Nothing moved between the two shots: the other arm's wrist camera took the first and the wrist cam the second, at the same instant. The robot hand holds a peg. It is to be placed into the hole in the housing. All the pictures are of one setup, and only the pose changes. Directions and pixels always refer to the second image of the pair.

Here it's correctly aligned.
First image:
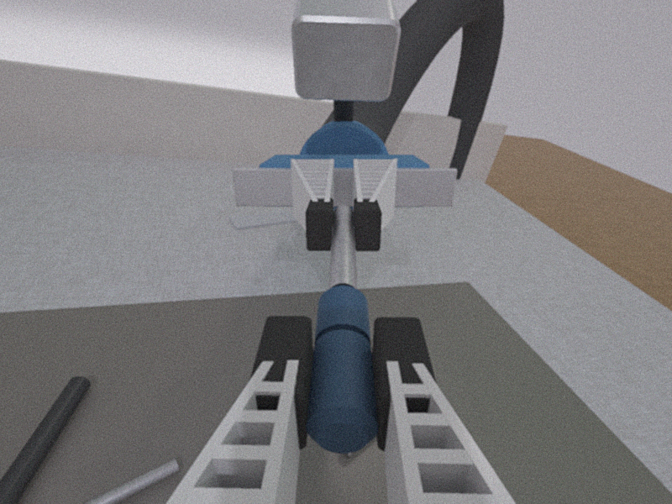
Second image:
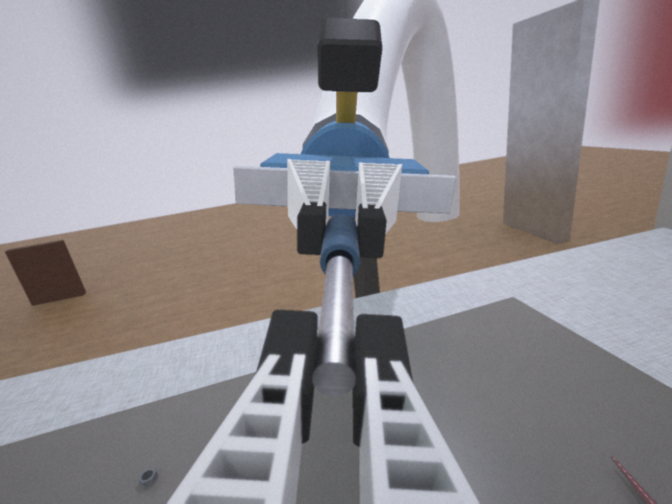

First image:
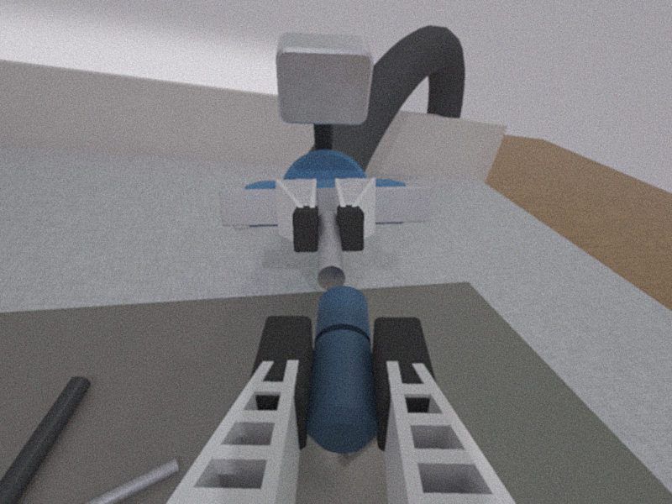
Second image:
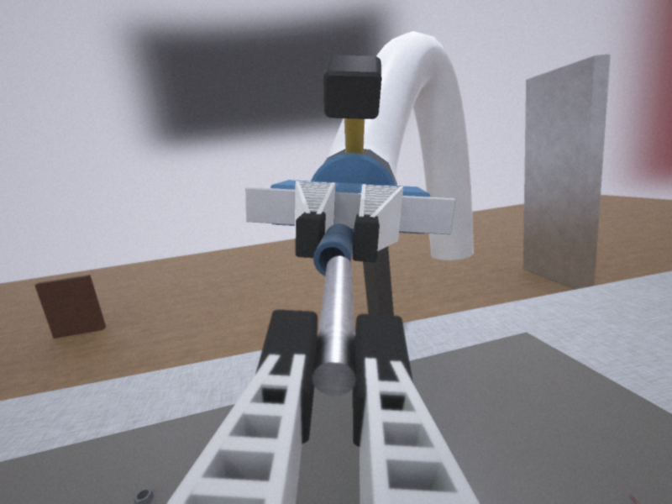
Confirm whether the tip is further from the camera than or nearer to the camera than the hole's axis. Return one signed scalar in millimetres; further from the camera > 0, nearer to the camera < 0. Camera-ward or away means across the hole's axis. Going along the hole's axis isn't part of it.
-1.4

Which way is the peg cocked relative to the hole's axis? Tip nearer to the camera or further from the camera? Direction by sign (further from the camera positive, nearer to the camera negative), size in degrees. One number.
-5.8

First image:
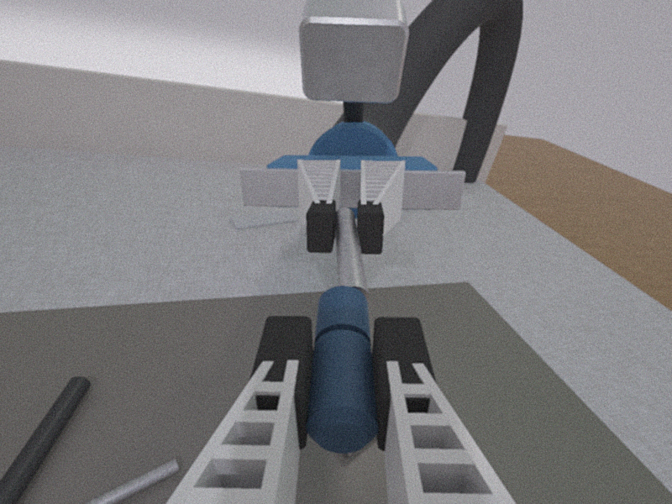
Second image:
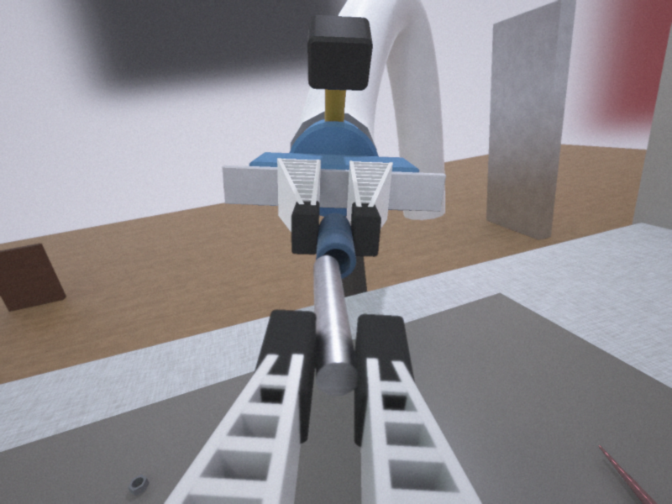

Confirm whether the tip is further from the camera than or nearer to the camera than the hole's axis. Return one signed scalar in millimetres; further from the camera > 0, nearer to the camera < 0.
0.4

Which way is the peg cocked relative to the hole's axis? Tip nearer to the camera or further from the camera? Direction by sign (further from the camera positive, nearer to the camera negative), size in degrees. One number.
-0.2
